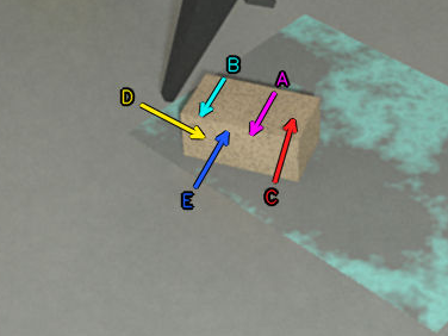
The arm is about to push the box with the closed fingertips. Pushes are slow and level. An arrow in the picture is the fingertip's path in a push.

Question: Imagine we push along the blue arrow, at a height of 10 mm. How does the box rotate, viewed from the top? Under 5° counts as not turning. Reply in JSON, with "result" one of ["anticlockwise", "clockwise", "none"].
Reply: {"result": "clockwise"}
